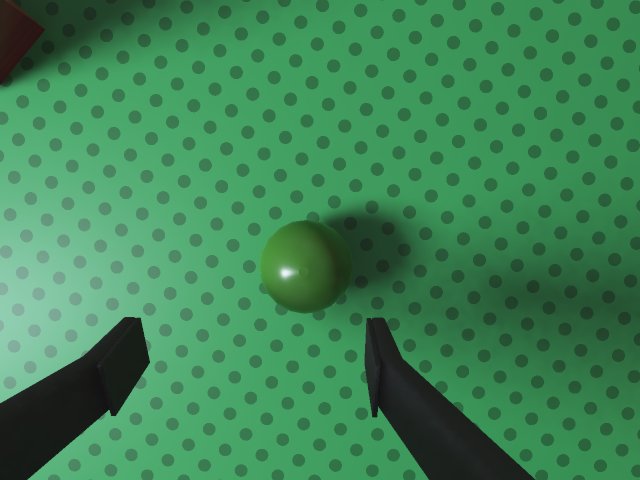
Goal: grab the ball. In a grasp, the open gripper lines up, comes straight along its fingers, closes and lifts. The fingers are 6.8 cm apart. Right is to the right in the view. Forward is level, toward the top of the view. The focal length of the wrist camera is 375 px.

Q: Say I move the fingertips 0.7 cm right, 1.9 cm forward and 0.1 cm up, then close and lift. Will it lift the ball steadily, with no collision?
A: No

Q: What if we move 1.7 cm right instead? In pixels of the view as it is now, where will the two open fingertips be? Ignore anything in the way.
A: (199, 340) and (419, 341)

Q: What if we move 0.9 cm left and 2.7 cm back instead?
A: (117, 424) and (334, 425)
